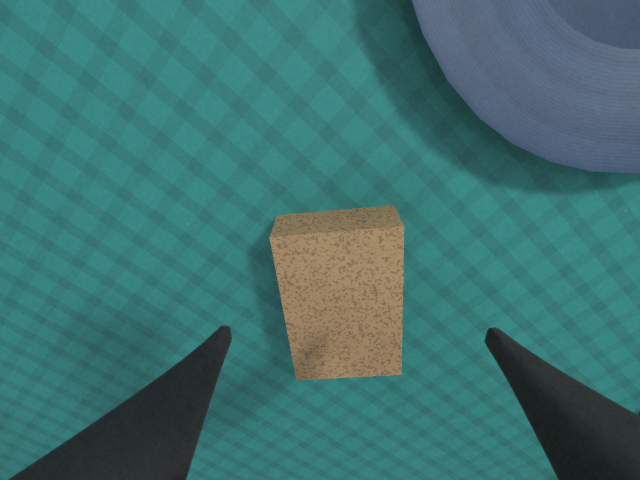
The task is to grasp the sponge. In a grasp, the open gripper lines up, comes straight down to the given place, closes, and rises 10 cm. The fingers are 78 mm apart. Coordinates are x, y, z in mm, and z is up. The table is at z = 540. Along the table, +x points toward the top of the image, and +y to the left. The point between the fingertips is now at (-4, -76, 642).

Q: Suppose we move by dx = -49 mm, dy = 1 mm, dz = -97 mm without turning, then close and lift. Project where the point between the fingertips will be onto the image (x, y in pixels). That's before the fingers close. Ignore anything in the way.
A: (338, 285)

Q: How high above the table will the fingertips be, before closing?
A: 5 mm

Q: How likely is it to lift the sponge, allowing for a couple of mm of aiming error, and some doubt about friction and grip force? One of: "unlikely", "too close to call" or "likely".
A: likely
